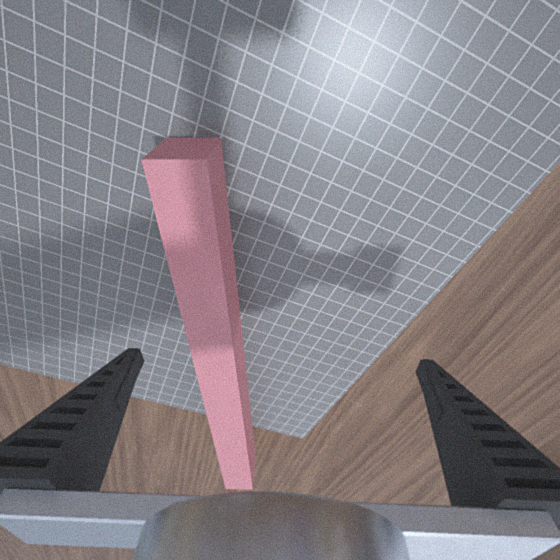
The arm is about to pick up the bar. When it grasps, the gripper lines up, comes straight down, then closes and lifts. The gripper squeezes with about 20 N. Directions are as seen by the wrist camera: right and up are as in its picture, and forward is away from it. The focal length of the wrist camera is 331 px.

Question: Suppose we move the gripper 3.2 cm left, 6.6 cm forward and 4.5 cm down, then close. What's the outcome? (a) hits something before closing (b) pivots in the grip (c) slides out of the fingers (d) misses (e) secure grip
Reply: d

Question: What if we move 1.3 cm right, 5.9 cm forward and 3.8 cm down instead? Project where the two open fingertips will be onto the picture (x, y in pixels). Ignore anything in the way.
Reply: [213, 399] and [396, 406]

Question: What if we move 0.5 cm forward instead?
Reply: [148, 351] and [412, 361]

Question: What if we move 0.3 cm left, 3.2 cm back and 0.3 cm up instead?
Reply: [82, 371] and [457, 385]
